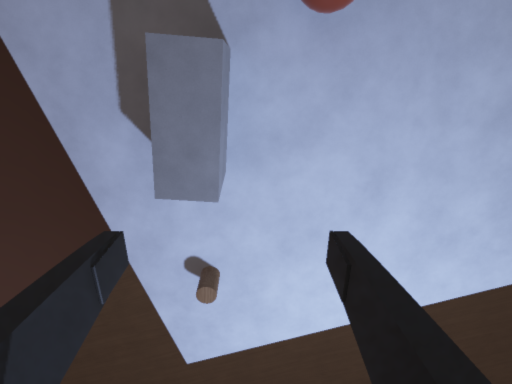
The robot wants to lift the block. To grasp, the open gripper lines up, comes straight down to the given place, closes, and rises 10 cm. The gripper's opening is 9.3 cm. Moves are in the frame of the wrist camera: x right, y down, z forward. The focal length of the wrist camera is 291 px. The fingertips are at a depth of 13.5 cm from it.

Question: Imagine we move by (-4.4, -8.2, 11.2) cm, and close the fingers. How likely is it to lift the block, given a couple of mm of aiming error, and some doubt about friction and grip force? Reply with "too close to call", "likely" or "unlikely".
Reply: likely

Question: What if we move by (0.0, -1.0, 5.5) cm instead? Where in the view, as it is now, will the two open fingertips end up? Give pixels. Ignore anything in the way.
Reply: (164, 216) and (306, 216)

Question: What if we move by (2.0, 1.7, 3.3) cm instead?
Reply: (186, 265) and (347, 264)

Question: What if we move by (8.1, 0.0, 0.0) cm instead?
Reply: (302, 247) and (500, 246)

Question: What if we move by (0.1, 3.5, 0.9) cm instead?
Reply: (137, 314) and (325, 312)

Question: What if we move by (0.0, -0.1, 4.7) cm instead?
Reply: (159, 230) and (308, 230)

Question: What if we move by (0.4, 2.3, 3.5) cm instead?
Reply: (160, 275) and (319, 274)

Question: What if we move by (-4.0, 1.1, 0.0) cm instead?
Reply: (39, 271) and (241, 270)

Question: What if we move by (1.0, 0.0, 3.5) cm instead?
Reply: (171, 235) and (330, 235)
